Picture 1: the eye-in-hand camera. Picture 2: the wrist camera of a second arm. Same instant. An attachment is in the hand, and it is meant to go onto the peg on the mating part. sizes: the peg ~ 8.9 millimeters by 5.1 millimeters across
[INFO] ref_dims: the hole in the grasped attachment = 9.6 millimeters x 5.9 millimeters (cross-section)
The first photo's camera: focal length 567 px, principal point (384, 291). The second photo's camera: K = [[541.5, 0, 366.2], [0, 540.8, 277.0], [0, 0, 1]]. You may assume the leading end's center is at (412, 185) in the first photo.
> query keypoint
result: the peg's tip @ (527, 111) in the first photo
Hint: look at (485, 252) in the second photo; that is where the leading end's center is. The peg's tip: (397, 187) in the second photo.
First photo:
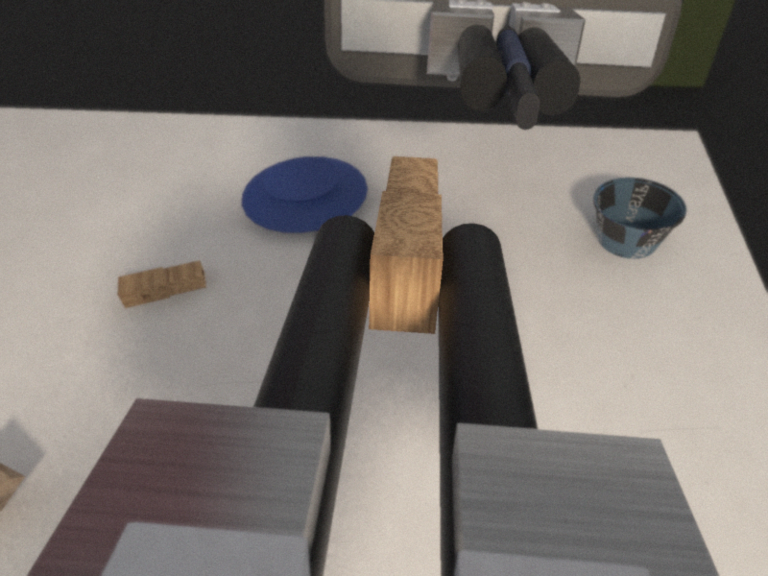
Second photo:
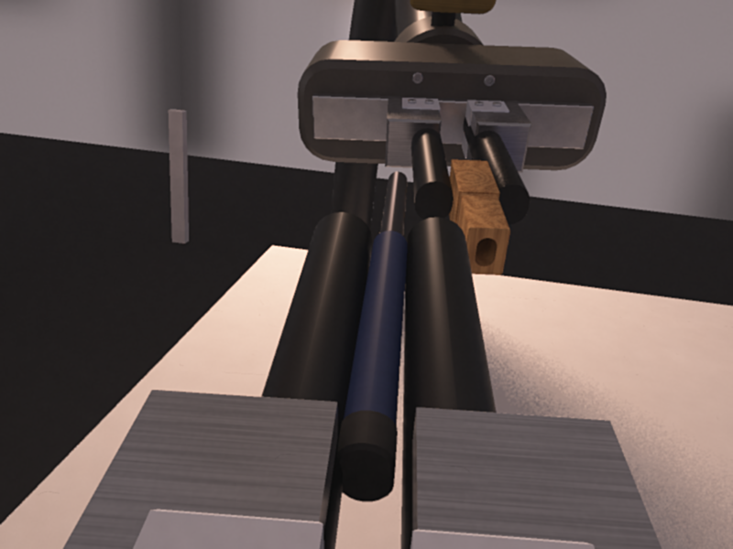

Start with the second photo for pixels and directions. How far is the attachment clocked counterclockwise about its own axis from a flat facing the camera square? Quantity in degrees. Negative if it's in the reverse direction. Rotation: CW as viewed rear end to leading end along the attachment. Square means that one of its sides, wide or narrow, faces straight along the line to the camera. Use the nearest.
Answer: +21

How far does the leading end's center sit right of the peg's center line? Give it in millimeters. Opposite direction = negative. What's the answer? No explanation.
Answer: +23.4

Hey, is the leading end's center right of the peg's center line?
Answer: yes

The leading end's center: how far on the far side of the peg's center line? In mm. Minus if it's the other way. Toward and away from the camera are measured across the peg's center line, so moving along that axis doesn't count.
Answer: +23.9
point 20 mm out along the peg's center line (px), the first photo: (536, 138)
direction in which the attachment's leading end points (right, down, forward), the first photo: [0.07, -0.55, 0.83]
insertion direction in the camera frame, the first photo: [0.12, -0.55, 0.83]
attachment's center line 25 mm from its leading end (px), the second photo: (475, 214)
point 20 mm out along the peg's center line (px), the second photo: (400, 160)
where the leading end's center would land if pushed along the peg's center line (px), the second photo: (486, 258)
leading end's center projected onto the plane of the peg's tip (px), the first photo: (413, 180)
